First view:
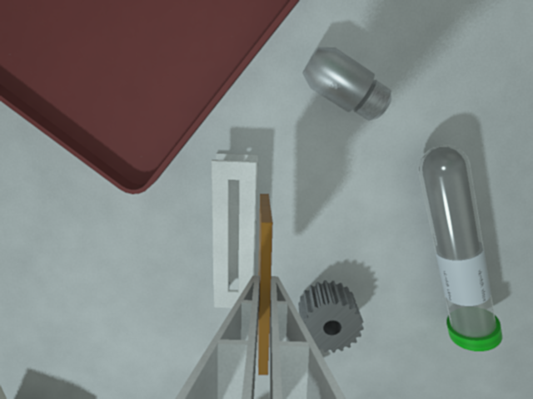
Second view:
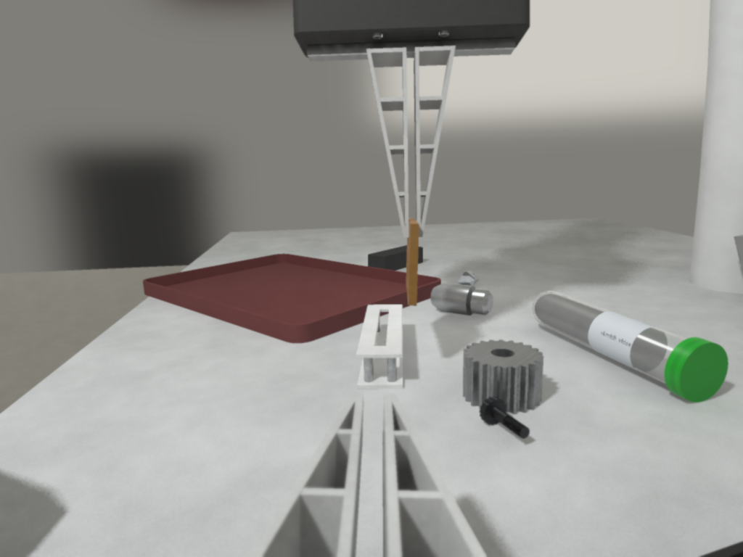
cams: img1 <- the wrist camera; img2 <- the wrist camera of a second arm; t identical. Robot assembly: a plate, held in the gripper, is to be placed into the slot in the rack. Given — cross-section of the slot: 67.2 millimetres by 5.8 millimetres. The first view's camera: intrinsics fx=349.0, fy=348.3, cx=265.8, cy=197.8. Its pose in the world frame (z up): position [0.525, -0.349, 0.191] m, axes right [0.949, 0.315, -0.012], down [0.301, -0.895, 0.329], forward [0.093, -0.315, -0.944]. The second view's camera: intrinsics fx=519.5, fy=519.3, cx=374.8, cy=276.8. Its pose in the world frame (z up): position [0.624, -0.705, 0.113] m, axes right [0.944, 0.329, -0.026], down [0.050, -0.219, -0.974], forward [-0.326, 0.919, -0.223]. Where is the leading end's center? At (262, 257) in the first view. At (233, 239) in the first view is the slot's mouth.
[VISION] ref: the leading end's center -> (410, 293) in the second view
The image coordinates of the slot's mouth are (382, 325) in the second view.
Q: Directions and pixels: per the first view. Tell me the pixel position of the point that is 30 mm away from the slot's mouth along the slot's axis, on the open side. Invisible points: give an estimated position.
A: (227, 267)
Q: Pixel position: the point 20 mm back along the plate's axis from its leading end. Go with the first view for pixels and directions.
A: (263, 277)
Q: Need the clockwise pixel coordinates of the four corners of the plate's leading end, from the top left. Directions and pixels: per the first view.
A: (259, 193), (268, 193), (265, 315), (257, 315)
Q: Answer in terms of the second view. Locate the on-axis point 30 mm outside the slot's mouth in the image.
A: (381, 274)
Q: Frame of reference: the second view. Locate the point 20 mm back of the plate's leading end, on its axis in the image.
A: (411, 258)
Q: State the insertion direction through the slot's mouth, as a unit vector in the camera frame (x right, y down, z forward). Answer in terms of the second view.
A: [0.03, 0.97, 0.22]
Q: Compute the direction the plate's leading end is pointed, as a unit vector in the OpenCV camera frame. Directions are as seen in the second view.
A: [-0.02, 0.99, 0.16]
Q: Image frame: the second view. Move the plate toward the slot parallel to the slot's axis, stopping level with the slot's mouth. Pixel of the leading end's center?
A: (411, 325)
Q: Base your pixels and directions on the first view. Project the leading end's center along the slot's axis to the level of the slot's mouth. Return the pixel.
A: (263, 240)
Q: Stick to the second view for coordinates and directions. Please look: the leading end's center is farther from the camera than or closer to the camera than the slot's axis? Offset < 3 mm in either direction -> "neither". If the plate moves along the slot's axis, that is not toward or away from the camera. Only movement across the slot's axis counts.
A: neither
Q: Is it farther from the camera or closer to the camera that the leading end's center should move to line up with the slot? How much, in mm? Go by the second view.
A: 0.7 mm farther
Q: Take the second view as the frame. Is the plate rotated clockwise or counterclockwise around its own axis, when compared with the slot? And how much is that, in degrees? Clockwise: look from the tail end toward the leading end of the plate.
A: 0.7° counterclockwise
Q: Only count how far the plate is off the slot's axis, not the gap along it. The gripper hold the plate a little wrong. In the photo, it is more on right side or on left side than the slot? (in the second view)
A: Right side
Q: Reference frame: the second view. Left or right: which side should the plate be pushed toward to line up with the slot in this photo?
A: left
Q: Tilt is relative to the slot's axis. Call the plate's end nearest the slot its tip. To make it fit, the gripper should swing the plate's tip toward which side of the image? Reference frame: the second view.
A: Right
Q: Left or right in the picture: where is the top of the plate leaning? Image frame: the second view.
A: Right
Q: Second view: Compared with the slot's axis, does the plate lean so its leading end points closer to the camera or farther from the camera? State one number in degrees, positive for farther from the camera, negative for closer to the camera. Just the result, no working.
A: -4.0
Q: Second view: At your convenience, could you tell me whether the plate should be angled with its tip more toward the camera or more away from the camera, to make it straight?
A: Away
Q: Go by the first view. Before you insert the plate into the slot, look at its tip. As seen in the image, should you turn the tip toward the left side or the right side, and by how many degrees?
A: The right side, 1.8 degrees
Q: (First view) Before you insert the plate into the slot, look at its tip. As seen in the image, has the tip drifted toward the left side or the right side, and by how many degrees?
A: The left side, 1.8 degrees
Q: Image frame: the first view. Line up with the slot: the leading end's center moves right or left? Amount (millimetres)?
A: 16.3 mm left
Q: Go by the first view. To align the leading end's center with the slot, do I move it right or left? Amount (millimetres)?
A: 16.3 mm left
